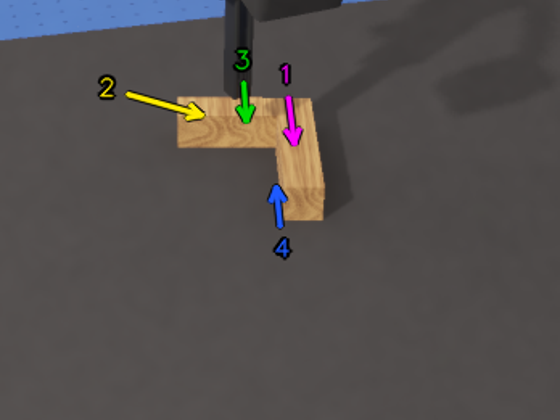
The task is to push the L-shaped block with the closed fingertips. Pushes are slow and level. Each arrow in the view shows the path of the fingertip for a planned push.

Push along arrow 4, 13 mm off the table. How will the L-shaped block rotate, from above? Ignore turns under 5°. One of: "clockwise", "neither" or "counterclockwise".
neither
